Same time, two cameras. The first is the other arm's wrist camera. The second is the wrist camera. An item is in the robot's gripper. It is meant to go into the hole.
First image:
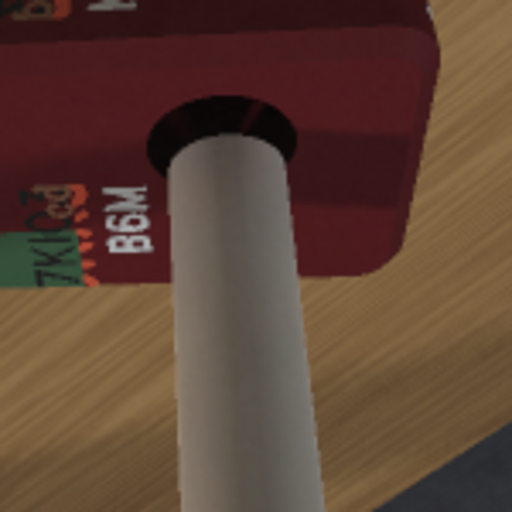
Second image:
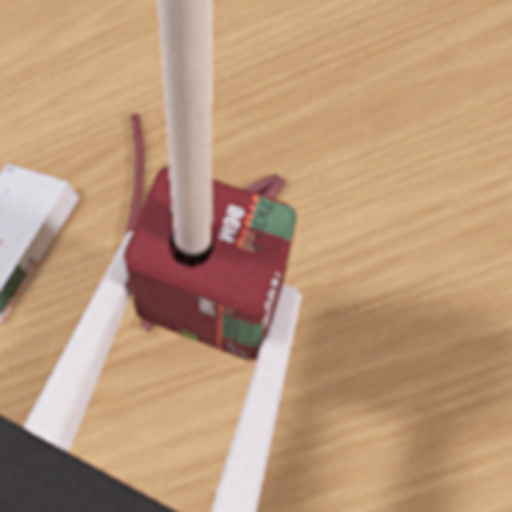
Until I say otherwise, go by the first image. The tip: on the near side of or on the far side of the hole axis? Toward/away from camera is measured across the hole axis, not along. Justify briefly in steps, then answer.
The first image: tip at [226, 172], hole at [221, 146]
The second image: tip at [192, 235], hole at [191, 245]
Let g be the gap along the axis, d the offset away from the first image's camera, and s the offset to the right in the first image
s ≈ 0.2 mm
In the first image it looks 2.1 mm out along the axis: 0.77 g + 0.64 d = 2.1
In the second image it looks 2.4 mm out along the axis: 0.37 g + 0.88 d + 0.3 s = 2.4
Solving: g = 0.8 mm, d = 2.3 mm
Answer: Far side
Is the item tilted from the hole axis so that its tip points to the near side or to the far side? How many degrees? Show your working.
If it were straight, the item would be seen about 51° from end-on
It's seen about 51° from end-on
Its tail end leans 51 - 51 = 0°
Answer: 0°
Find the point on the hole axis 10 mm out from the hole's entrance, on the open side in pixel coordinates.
[229, 253]
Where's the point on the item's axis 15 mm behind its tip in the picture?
[239, 340]
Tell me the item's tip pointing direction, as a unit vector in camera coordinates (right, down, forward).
[0.01, -0.78, 0.63]
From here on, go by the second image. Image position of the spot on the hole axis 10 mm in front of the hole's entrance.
[190, 229]
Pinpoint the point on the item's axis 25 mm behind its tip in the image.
[191, 193]
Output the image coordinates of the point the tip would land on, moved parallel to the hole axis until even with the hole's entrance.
[192, 237]
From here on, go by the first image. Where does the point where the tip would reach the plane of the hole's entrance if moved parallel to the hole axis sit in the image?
[226, 164]
